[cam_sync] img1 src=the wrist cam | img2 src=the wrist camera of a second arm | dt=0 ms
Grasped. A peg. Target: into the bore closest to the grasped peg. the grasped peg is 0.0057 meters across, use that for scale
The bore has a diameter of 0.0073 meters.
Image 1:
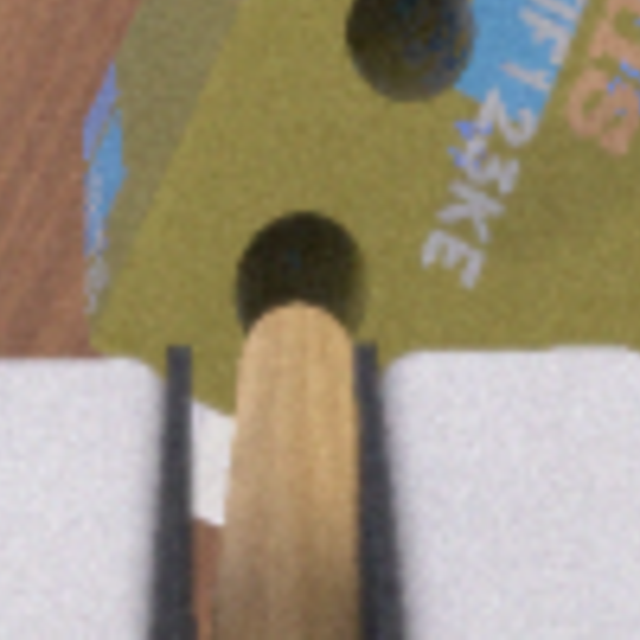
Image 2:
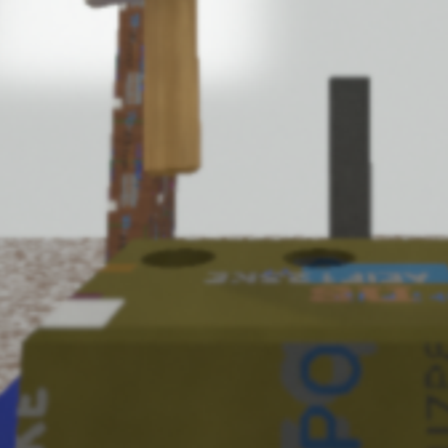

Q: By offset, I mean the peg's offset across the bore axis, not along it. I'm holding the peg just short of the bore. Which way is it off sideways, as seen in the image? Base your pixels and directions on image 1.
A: Left.
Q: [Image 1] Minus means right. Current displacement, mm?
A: 1.2 mm
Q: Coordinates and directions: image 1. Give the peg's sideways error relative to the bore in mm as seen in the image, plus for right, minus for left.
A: -1.2 mm
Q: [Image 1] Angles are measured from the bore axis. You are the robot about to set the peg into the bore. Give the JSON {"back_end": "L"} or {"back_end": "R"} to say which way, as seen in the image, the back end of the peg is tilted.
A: {"back_end": "L"}
